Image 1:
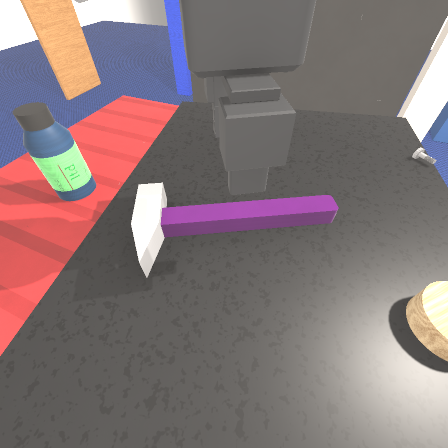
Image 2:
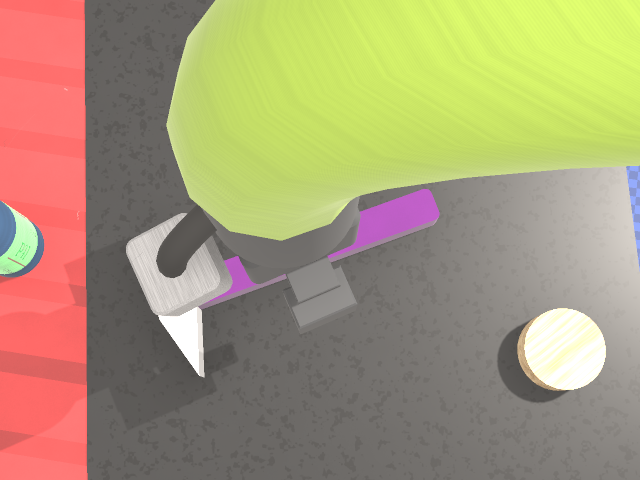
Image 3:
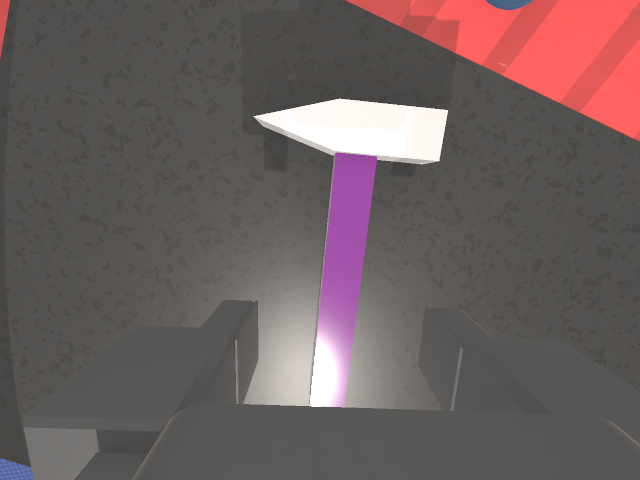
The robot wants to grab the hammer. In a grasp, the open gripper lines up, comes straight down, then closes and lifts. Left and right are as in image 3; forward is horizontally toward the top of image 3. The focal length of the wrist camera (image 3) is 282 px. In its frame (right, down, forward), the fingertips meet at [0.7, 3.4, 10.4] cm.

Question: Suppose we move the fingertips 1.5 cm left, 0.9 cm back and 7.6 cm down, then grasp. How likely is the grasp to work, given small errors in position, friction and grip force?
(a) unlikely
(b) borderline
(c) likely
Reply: b

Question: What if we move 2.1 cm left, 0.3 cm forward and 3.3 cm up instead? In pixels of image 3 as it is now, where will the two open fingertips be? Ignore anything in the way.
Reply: [143, 389] and [384, 397]

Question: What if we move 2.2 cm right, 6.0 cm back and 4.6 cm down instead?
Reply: [318, 386] and [423, 389]

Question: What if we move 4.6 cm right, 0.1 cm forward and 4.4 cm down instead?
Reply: [365, 284] and [479, 289]

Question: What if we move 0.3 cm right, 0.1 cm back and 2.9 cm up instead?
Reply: [245, 389] and [470, 397]
